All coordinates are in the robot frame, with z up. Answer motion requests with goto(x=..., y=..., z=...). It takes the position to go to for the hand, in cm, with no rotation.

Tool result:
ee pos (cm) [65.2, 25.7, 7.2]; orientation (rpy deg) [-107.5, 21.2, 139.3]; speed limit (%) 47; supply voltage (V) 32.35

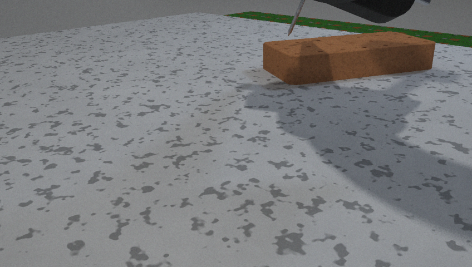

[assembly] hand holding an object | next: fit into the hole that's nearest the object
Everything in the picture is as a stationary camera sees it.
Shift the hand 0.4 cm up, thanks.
goto(x=65.2, y=25.7, z=7.6)
